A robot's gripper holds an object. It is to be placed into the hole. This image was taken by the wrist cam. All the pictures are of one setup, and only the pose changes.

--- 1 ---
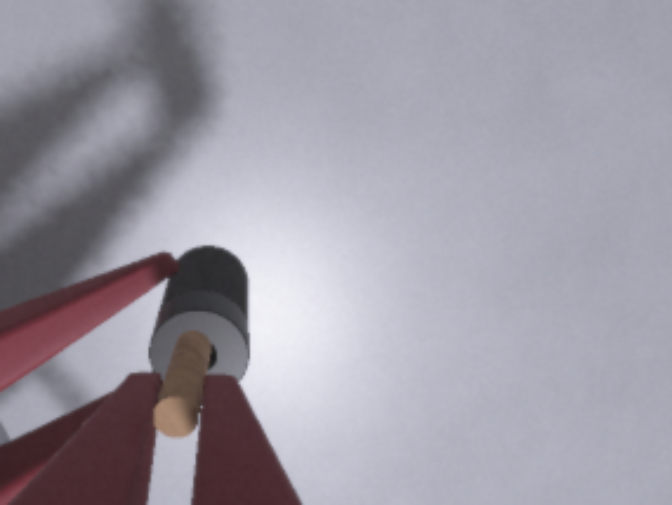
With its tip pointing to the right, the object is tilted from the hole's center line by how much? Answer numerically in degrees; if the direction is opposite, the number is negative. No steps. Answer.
+2
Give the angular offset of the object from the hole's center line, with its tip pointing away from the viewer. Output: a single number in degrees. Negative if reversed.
+5
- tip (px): (193, 347)

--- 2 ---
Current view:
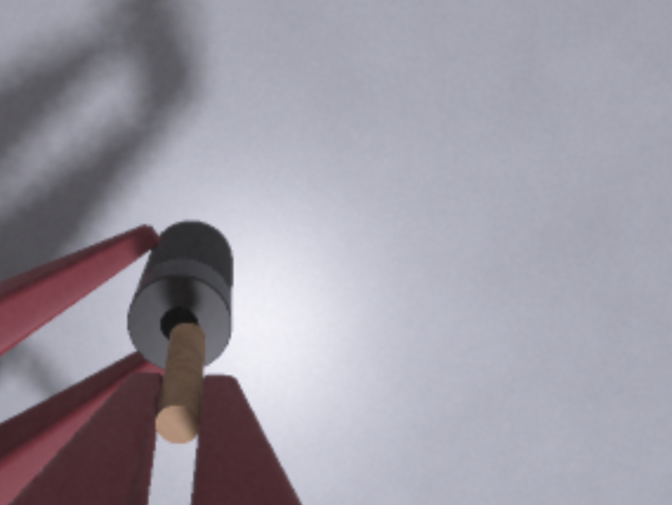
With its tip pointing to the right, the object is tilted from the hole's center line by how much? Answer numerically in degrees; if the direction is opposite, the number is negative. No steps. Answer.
-1
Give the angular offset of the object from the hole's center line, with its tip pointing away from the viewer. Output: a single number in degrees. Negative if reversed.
-1
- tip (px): (187, 339)

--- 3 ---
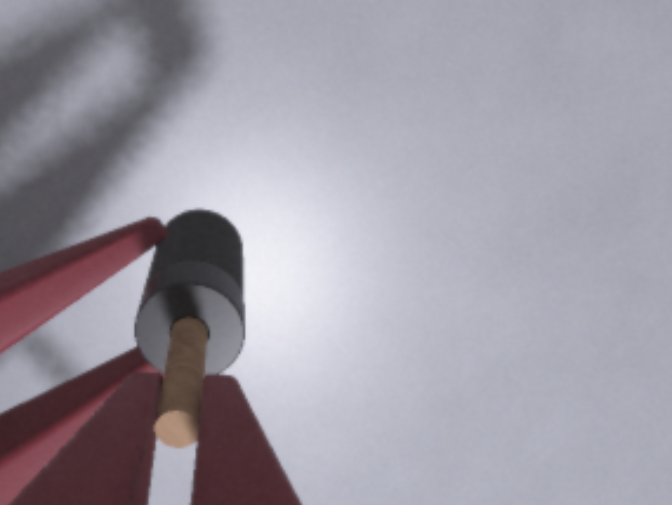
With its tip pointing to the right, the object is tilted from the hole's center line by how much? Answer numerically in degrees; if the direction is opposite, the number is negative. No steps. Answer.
0
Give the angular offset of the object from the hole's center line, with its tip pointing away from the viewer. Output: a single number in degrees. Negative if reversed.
0
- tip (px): (189, 333)

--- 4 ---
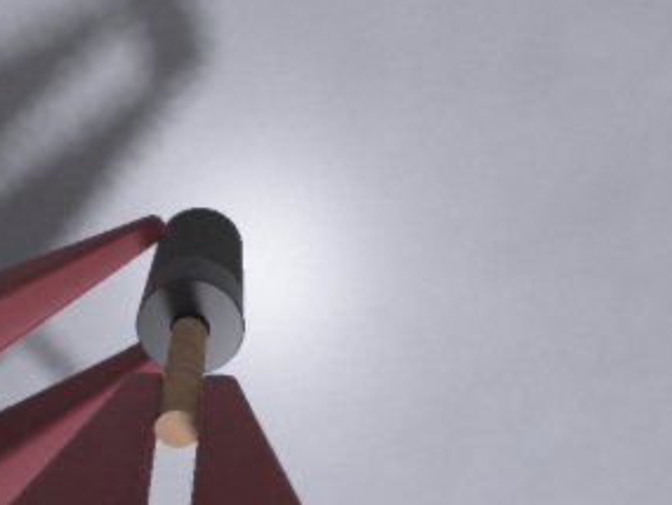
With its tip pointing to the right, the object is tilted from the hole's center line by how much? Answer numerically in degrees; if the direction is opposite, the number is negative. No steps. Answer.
0
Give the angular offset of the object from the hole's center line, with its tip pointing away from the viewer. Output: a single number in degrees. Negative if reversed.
0
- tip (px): (189, 333)
